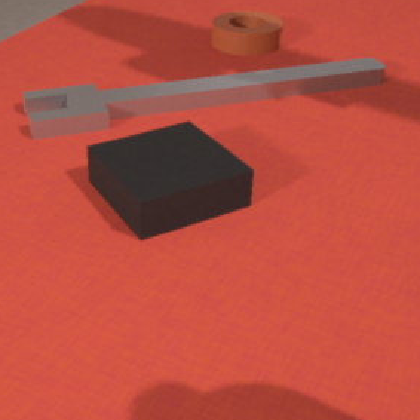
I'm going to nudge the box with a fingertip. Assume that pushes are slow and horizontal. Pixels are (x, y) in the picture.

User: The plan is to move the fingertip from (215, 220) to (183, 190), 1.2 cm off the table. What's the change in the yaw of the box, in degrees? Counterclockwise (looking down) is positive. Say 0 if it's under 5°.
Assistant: 0
